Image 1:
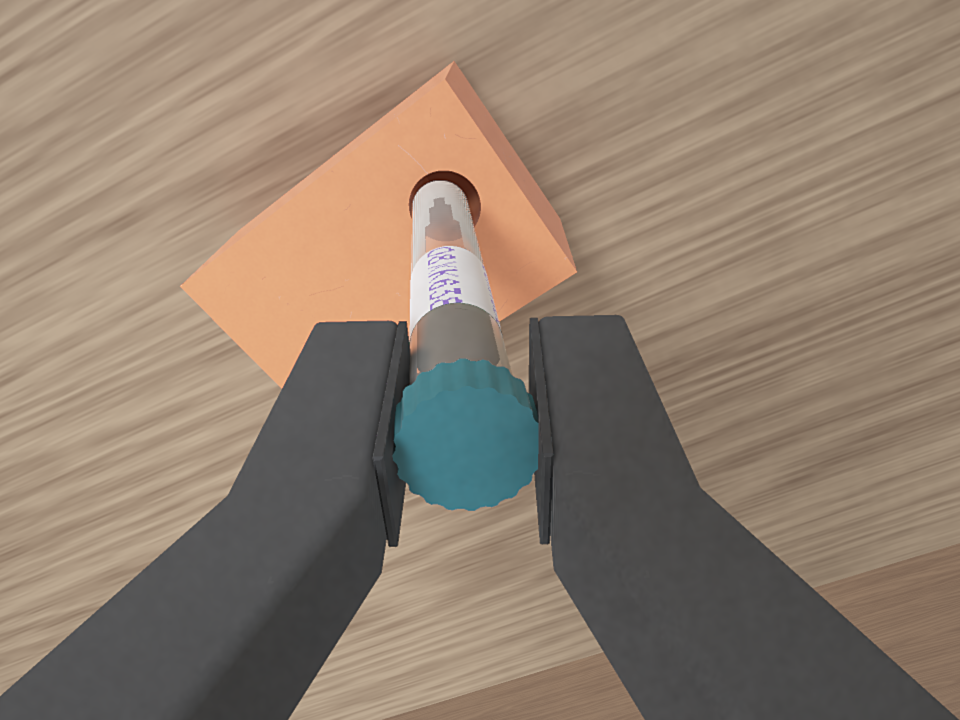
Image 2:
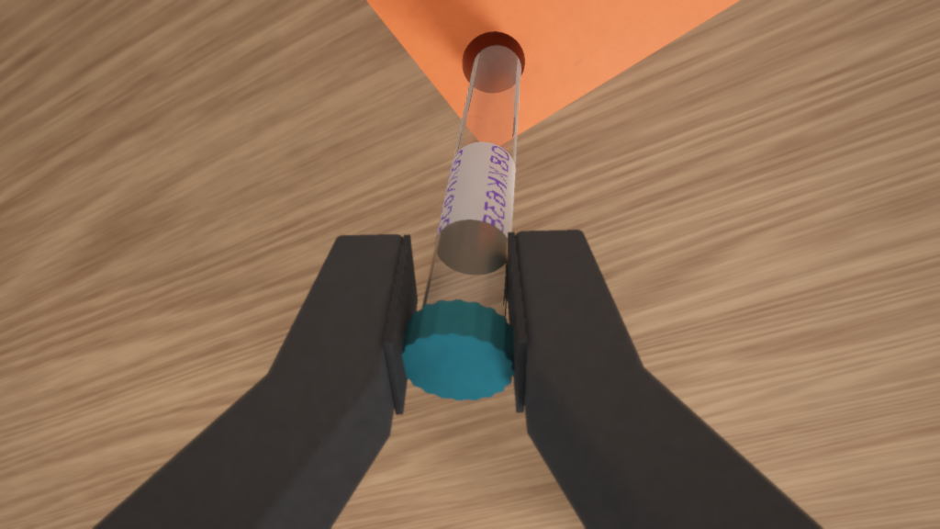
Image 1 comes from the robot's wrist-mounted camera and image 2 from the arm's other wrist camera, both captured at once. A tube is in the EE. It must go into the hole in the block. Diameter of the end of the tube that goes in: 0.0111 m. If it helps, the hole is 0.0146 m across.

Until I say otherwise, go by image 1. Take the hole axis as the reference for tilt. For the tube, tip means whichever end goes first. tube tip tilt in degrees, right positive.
-5
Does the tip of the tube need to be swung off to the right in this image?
Yes.
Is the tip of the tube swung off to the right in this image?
No.
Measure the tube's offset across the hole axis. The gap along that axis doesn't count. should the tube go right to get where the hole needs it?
yes
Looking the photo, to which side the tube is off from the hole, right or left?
Left
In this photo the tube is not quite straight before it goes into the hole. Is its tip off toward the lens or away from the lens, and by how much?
Away from the lens, 2°
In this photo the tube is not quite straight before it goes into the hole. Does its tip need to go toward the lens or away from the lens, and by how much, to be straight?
Toward the lens, 2°
